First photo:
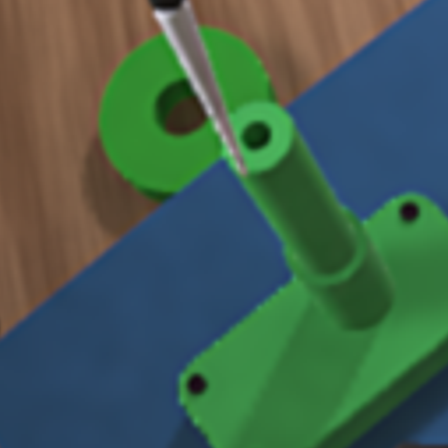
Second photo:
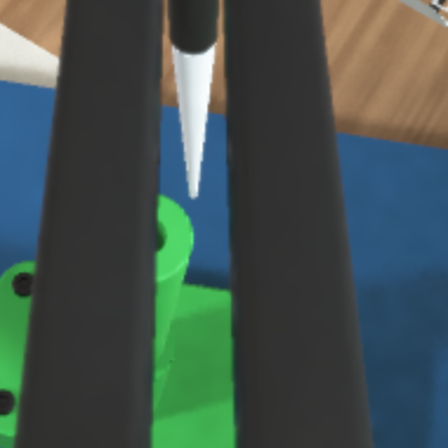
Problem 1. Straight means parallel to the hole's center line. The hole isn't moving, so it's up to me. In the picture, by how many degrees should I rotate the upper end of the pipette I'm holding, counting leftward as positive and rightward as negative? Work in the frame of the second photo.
-5°

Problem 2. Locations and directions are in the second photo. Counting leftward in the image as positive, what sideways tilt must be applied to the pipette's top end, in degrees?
-5°

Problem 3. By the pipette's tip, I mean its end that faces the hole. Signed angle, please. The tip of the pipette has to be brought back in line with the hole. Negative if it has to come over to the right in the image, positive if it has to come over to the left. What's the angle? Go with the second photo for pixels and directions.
5°

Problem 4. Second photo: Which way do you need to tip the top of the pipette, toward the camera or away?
away

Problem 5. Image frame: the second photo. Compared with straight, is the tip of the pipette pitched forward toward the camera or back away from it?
The tip is pitched back away from the camera.

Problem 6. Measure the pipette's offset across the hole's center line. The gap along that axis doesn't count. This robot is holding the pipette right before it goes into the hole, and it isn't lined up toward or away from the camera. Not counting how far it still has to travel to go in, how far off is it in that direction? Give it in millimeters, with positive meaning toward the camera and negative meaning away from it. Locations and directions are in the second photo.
-6.4 mm

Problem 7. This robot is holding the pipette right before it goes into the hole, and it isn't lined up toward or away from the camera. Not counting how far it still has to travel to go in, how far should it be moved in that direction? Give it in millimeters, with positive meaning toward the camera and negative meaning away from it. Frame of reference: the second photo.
+6.4 mm

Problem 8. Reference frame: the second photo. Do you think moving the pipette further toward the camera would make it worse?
No

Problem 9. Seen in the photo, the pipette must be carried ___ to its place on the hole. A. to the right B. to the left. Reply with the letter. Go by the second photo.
B

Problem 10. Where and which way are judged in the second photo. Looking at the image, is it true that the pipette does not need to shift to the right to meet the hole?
Yes

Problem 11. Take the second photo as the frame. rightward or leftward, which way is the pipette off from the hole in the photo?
rightward
